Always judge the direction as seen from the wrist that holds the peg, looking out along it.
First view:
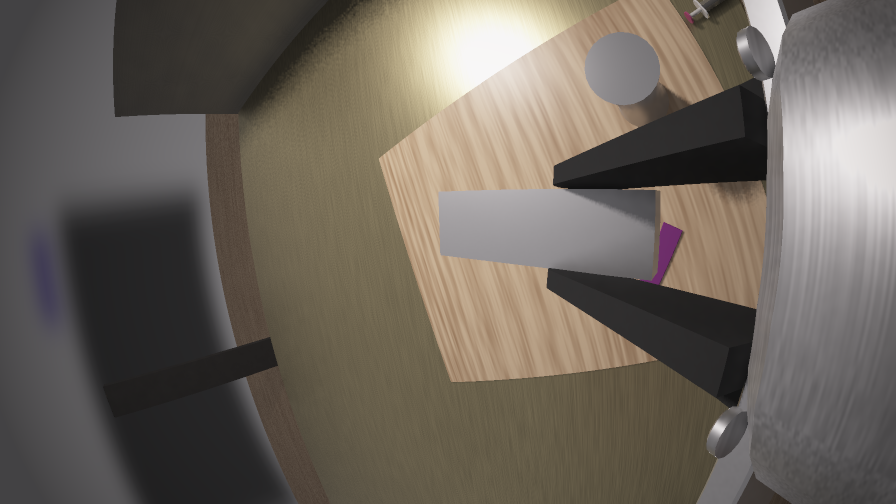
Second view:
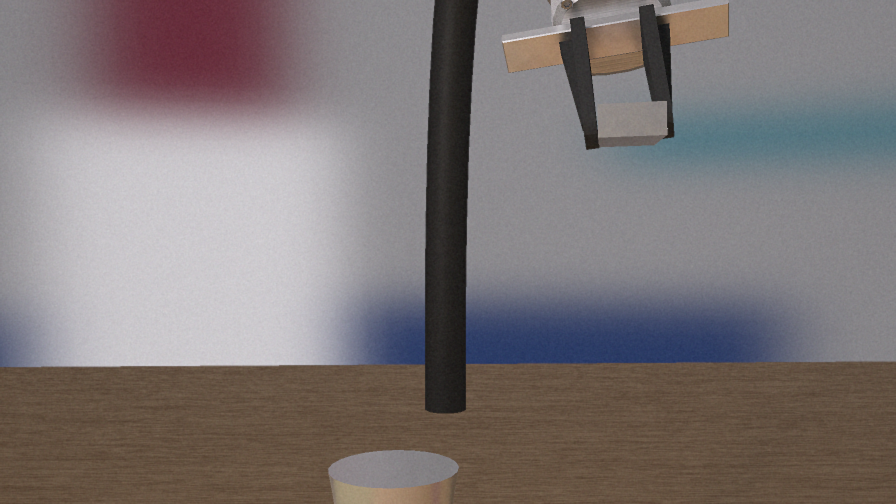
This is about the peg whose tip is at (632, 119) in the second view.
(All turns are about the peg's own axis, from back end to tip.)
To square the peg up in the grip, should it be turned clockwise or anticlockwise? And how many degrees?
Clockwise, 6°

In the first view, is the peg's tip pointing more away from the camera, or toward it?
Away
